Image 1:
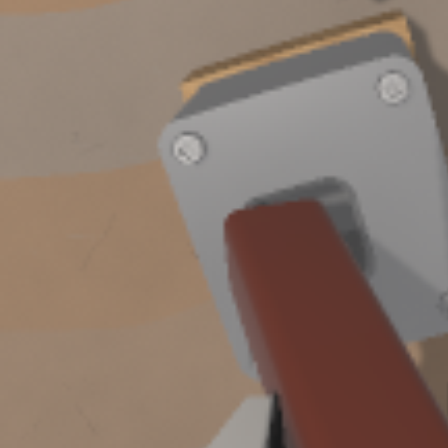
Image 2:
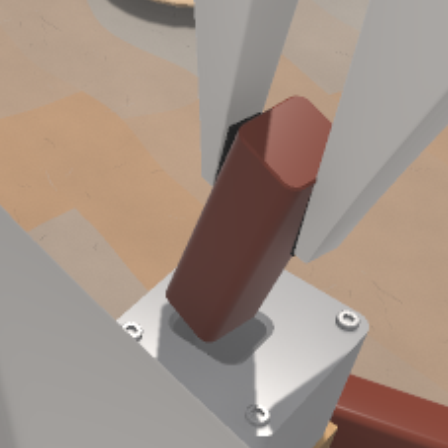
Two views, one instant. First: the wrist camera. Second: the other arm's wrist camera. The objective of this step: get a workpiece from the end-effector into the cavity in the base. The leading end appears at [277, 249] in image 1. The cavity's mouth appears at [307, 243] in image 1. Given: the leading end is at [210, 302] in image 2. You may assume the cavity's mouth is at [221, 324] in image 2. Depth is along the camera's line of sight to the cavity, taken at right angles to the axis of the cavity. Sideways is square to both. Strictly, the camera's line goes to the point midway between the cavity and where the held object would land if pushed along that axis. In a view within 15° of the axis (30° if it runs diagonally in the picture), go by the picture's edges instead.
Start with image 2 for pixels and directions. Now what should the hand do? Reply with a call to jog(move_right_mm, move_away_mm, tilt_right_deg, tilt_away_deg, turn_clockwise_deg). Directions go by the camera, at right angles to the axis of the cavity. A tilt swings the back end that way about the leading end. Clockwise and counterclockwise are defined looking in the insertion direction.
jog(4.2, -3.4, -6, 16, -13)

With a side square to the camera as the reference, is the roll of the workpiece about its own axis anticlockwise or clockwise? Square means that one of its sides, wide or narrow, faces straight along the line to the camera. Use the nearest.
Clockwise
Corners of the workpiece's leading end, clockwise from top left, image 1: [224, 213], [322, 198], [326, 283], [233, 298]
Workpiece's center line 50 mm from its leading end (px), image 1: [347, 407]
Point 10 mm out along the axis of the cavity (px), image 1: [305, 260]
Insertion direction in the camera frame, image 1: [-0.03, -0.46, 0.89]
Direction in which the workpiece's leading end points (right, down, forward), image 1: [-0.28, -0.58, 0.77]
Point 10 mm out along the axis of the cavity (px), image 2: [228, 298]
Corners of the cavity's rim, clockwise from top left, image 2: [168, 324], [210, 286], [273, 324], [232, 365]
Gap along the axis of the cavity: 0.0034 m
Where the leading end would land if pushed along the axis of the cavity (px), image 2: [208, 311]
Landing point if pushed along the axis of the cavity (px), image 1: [278, 243]

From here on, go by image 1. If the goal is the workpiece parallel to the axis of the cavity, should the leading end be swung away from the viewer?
Yes

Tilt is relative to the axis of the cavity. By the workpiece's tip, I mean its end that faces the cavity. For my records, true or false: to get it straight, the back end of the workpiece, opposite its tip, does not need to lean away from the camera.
True
